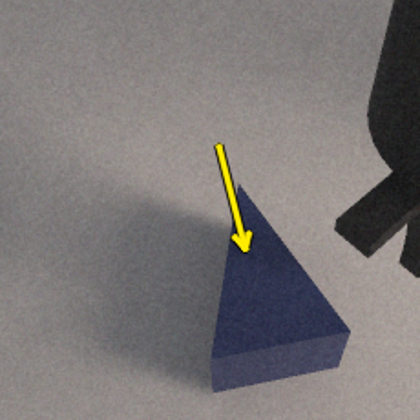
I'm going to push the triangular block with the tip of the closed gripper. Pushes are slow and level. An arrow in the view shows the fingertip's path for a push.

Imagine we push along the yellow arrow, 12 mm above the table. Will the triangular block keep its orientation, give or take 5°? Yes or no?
Yes
